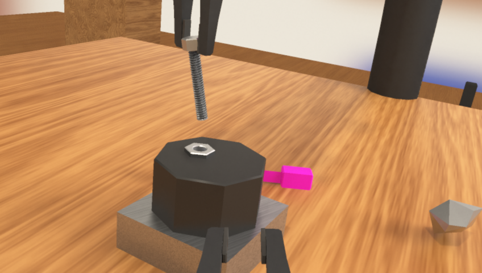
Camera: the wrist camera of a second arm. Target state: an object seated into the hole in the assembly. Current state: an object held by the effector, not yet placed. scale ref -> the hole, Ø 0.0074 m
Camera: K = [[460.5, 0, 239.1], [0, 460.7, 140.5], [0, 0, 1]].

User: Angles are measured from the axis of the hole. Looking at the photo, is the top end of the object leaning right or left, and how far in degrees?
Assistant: Left, 11°
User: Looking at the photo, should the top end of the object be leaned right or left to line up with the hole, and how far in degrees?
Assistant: Right, 11°
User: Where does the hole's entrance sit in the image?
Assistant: [199, 148]
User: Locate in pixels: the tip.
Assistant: [202, 118]
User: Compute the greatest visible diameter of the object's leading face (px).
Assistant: 11 px
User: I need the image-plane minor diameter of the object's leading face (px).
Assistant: 4 px
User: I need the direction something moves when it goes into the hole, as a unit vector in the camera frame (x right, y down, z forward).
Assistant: [-0.11, 0.92, 0.37]
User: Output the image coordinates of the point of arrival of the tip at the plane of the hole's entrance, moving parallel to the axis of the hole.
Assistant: [199, 149]
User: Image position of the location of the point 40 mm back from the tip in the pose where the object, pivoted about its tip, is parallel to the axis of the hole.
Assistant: [208, 41]
